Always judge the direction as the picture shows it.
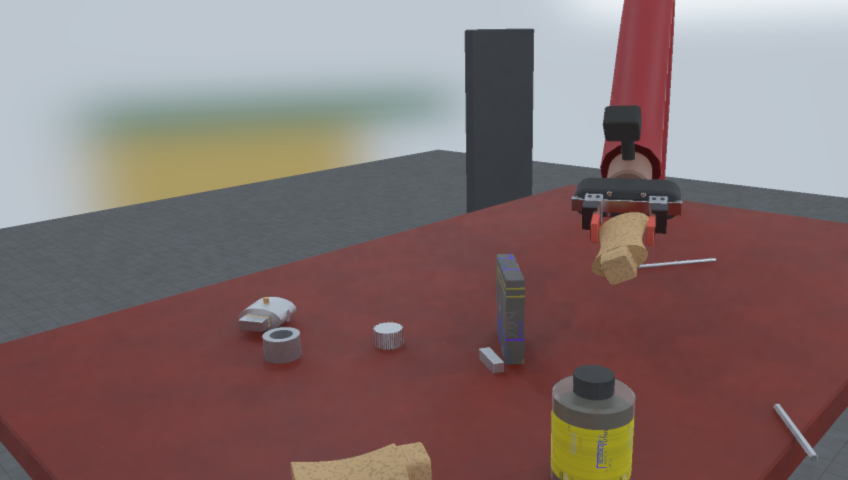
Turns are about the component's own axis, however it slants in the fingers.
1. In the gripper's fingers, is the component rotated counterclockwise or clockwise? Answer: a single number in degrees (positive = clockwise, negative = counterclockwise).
-26
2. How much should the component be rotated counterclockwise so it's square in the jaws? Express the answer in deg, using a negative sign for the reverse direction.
-26
